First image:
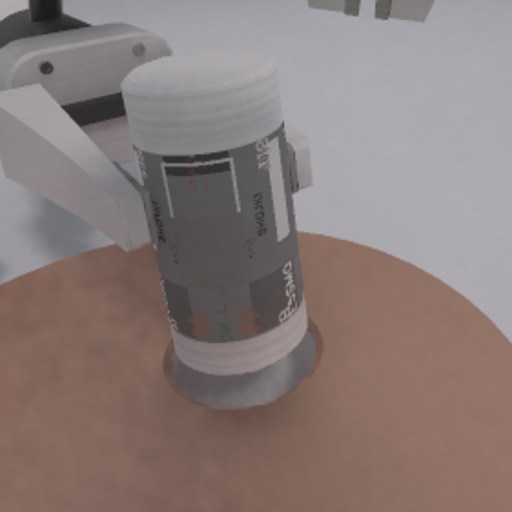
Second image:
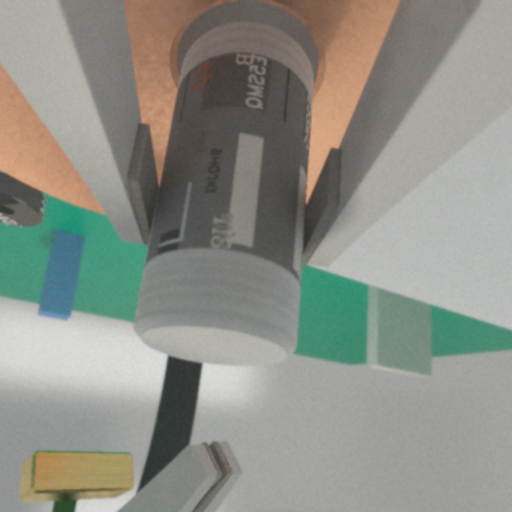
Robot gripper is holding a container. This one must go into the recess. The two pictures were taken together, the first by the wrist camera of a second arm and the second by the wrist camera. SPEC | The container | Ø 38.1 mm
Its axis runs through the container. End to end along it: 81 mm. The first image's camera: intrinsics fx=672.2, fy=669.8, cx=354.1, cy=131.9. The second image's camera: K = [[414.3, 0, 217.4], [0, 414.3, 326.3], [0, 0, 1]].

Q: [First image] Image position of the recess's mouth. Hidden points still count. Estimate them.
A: (244, 349)
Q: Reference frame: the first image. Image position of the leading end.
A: (242, 335)
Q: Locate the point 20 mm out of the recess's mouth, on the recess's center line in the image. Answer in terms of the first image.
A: (238, 292)
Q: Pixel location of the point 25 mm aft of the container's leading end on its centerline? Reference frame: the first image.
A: (230, 260)
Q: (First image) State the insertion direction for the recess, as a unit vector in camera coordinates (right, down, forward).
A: [0.01, 0.92, 0.39]
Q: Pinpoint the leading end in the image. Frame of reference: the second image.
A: (247, 81)
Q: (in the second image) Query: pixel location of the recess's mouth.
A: (246, 73)
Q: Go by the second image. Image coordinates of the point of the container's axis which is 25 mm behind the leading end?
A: (238, 152)
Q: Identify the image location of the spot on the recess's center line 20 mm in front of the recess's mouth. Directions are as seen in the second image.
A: (240, 132)
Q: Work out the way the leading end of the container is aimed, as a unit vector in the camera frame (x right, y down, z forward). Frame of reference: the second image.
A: [0.12, -0.95, 0.29]
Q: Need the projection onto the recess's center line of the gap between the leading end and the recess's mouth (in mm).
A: 4 mm
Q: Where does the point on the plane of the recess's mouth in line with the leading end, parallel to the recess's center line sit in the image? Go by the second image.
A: (248, 70)
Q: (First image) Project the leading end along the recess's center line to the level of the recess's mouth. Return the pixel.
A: (243, 346)
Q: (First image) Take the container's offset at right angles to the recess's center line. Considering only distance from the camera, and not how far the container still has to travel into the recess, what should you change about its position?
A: Move it closer to the camera
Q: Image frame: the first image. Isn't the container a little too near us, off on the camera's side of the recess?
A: No
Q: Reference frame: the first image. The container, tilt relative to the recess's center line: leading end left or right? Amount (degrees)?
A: Right, 3°
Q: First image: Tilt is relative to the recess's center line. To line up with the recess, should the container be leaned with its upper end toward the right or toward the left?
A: Its upper end should be leaned toward the right.
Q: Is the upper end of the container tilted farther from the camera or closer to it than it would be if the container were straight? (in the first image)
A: farther
